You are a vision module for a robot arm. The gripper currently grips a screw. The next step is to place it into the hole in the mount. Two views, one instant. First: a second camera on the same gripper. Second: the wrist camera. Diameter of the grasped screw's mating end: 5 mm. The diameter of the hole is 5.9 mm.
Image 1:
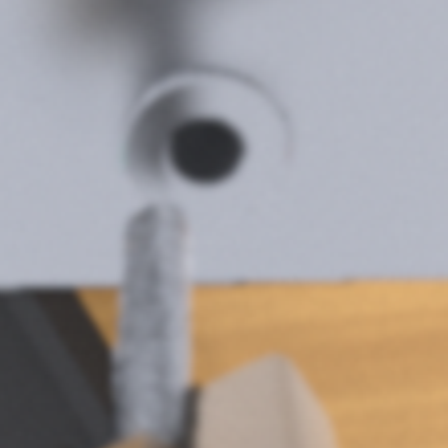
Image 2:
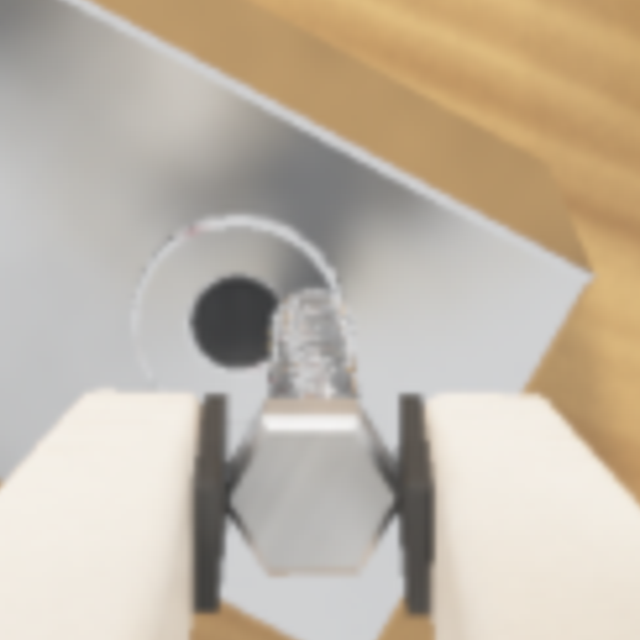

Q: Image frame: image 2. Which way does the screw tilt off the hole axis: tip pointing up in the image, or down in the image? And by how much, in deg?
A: 0.0°
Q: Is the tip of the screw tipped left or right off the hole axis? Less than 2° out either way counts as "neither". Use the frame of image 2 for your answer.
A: neither
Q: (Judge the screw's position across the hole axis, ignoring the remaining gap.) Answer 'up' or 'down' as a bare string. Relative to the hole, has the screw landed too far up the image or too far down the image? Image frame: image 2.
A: up
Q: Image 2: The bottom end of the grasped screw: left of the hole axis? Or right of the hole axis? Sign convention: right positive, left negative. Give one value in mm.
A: 4.6
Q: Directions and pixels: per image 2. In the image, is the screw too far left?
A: No
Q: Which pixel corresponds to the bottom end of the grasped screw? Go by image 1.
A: (158, 227)
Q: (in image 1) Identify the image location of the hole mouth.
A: (205, 153)
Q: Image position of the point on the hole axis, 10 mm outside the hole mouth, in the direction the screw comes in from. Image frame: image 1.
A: (204, 219)
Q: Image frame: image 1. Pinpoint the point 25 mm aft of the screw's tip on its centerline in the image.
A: (149, 421)
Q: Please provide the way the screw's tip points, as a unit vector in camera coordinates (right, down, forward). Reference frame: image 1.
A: [-0.02, -0.41, 0.91]
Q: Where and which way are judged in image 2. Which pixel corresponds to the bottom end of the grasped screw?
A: (313, 328)
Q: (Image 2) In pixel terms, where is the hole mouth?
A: (237, 324)
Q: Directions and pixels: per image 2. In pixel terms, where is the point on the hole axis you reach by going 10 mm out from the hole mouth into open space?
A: (233, 362)
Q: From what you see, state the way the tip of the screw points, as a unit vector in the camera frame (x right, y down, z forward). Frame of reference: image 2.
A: [0.05, -0.19, 0.98]
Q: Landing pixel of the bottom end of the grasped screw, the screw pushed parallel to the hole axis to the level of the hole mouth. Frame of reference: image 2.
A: (313, 307)
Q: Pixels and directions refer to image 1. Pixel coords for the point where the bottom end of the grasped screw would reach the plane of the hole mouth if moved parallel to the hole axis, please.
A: (160, 190)
